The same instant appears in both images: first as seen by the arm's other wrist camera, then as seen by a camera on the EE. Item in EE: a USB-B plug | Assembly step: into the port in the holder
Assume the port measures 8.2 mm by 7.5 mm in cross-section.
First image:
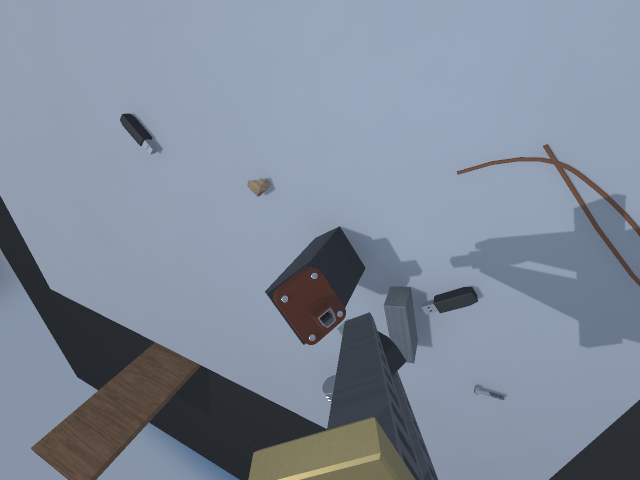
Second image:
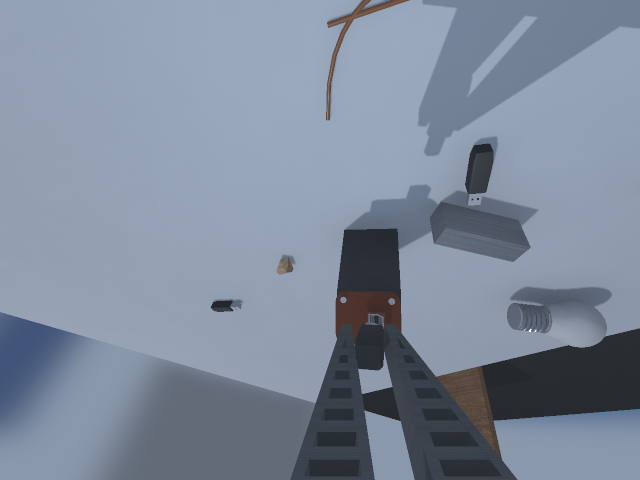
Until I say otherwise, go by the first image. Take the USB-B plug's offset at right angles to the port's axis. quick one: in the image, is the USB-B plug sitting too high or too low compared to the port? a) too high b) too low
a

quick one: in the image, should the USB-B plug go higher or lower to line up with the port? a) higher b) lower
b
